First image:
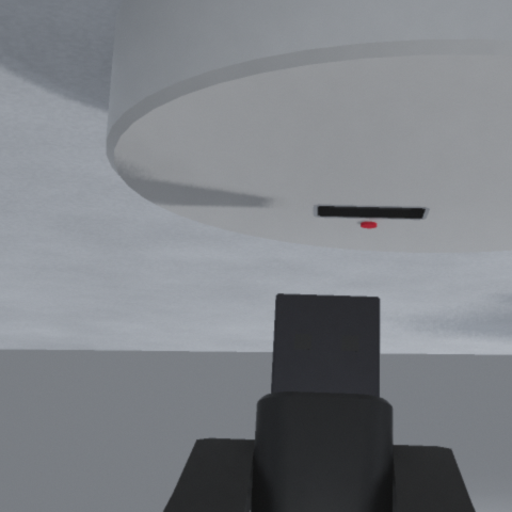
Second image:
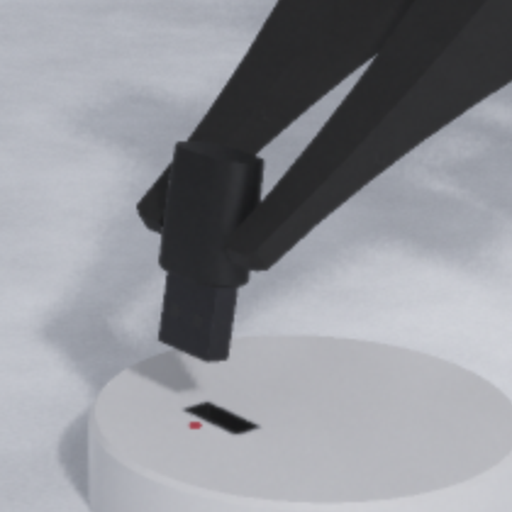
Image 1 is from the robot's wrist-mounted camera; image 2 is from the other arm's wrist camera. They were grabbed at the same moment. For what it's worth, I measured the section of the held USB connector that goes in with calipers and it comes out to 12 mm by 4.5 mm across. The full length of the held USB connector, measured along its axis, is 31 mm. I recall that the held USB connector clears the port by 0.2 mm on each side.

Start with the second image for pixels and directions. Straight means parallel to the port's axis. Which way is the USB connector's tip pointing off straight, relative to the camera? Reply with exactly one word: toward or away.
toward
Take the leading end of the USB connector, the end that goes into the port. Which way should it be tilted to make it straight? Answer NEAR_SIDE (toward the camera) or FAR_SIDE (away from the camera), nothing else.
FAR_SIDE
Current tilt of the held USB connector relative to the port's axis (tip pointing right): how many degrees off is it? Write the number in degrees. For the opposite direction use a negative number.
-6
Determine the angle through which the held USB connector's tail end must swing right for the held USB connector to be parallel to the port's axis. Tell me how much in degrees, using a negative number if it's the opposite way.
-6
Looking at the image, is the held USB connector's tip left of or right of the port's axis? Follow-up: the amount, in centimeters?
Left, 0.47 cm
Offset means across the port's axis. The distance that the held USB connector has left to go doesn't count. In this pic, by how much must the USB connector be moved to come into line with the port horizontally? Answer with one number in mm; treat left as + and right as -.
-4.7 mm
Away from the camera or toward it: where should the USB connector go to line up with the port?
Toward it
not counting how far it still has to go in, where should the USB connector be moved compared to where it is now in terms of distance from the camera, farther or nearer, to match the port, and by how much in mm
nearer, 2.2 mm
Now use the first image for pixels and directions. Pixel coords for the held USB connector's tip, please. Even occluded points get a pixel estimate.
(327, 300)
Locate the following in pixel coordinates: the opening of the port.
(370, 212)
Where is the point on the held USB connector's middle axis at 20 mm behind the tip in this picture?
(322, 475)
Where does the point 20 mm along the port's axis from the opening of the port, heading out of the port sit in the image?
(368, 385)
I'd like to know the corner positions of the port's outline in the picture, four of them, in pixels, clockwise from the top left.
(317, 205), (426, 207), (422, 218), (317, 216)
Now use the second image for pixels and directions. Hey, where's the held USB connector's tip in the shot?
(192, 350)
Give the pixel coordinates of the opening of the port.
(221, 418)
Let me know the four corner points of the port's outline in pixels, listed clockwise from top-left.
(183, 409), (207, 402), (260, 427), (235, 435)
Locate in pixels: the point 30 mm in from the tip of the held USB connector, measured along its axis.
(218, 159)
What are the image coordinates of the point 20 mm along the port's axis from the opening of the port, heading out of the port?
(224, 296)
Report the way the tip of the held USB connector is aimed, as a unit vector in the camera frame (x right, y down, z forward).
[-0.15, 0.96, 0.25]
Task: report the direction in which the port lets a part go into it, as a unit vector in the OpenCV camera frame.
[-0.05, 0.93, 0.35]
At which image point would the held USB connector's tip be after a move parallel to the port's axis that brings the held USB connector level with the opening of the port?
(191, 412)
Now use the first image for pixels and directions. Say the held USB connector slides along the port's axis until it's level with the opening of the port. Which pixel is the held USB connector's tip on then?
(329, 215)
